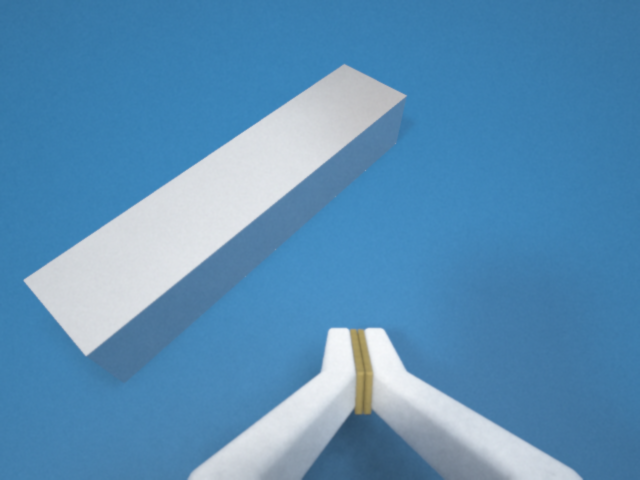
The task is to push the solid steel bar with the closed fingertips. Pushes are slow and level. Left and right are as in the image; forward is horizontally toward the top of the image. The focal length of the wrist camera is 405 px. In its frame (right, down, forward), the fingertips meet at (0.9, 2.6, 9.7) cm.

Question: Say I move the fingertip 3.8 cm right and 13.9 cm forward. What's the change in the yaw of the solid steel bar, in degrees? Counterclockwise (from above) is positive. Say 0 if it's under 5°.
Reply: 0

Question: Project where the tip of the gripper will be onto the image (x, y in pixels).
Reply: (427, 36)

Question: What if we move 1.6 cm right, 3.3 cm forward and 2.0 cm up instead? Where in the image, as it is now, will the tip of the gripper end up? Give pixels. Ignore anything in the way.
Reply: (422, 188)

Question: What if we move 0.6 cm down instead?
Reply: (354, 355)

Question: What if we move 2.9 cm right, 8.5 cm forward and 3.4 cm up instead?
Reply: (451, 23)

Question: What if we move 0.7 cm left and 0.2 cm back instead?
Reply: (327, 357)
